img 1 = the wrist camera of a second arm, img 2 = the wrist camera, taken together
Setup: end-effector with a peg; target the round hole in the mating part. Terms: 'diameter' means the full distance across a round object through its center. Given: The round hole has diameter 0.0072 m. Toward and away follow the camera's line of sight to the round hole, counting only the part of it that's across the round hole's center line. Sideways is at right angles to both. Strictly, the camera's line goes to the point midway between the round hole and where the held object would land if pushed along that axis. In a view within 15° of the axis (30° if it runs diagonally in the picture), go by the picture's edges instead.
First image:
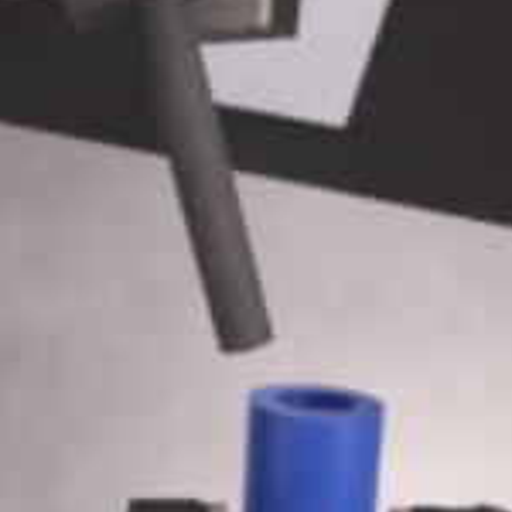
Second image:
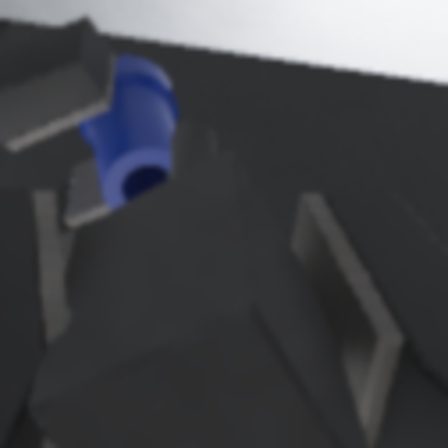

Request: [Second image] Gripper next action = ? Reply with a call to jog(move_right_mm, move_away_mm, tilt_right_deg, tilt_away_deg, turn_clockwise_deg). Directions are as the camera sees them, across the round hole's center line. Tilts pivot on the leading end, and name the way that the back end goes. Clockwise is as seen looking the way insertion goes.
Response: jog(-7.3, 7.0, 7, 16, 0)
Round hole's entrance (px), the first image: [315, 400]
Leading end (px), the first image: [246, 343]
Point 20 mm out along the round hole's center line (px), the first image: [331, 170]
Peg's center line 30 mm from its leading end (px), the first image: [165, 35]
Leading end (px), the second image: [193, 140]
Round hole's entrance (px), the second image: [148, 187]
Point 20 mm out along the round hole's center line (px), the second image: [177, 292]
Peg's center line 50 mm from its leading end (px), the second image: [201, 368]
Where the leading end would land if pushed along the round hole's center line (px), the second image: [188, 127]
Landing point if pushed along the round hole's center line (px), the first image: [245, 374]
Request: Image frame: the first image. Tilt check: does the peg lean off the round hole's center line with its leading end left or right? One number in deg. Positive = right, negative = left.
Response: 17
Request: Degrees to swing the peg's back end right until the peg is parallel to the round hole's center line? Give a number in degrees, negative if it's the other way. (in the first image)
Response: 17
